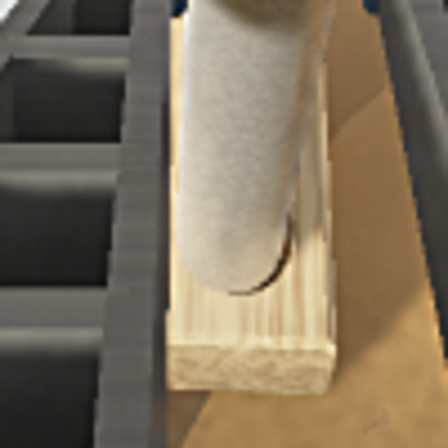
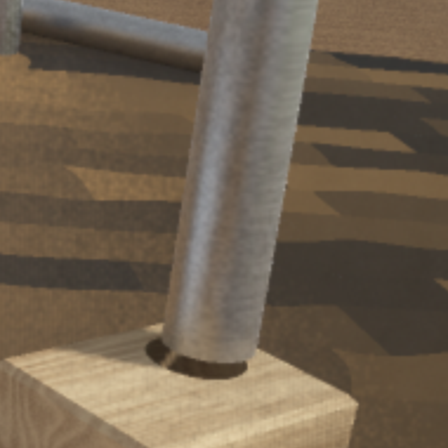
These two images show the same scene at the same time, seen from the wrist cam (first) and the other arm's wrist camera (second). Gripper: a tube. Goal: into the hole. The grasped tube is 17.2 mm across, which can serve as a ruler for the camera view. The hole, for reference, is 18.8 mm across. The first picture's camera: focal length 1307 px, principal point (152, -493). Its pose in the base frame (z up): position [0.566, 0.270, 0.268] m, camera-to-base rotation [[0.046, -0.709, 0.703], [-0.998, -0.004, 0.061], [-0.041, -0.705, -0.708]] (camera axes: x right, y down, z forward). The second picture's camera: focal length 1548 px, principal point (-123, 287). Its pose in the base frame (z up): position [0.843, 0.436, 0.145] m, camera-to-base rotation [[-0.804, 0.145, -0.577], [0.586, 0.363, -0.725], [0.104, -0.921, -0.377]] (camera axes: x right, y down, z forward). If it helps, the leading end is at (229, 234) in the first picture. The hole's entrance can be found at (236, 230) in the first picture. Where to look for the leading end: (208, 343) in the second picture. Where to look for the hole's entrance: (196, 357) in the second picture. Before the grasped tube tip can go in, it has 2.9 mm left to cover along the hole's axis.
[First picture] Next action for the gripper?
Tilt the tube's rear end 2.1° left, pivoting on its leading end. Move the tube 1 mm right and 1 mm to the far side. Then push it straight in.
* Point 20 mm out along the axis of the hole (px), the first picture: (237, 189)
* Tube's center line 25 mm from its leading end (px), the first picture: (236, 180)
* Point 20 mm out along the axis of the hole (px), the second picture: (216, 256)
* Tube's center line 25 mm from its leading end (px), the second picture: (229, 214)
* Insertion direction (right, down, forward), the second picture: [-0.10, 0.92, 0.38]
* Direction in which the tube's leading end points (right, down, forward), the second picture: [-0.08, 0.93, 0.35]
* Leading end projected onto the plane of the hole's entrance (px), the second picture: (205, 358)
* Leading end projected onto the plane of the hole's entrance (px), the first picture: (229, 239)
